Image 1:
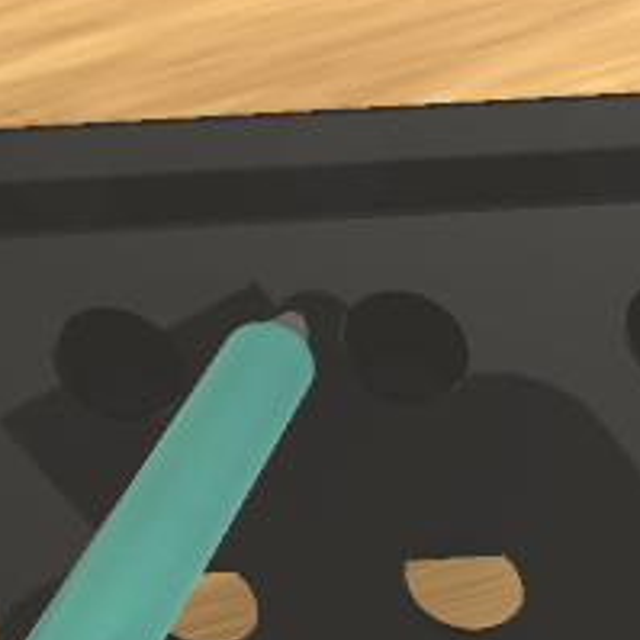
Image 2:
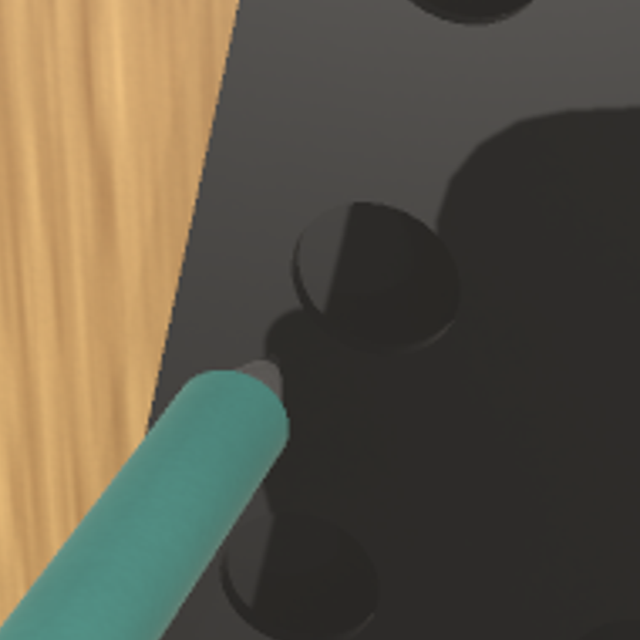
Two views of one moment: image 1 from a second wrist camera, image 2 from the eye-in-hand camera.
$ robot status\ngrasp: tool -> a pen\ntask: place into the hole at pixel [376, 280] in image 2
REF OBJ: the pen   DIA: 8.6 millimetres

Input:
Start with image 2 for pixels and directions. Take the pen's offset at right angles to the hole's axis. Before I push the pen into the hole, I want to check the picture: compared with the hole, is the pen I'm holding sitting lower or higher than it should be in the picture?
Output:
lower
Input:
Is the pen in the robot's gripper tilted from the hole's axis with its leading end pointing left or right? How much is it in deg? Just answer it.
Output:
1° left
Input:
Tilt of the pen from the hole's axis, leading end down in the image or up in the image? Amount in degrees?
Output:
1° down
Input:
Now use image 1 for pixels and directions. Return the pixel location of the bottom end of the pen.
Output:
(300, 311)
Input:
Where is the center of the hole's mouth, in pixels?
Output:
(404, 348)
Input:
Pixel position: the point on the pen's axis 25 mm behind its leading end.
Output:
(231, 423)
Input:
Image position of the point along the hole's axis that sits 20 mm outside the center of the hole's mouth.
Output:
(354, 436)
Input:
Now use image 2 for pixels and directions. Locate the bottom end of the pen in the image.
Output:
(274, 360)
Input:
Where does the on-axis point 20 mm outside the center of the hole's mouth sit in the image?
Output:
(307, 382)
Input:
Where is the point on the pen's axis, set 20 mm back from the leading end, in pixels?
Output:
(201, 464)
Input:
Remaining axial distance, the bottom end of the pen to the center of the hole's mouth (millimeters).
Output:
2.0 mm
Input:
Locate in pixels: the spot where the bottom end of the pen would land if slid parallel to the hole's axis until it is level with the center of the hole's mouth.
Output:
(281, 350)
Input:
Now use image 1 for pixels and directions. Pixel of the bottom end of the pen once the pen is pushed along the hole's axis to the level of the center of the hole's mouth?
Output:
(306, 303)
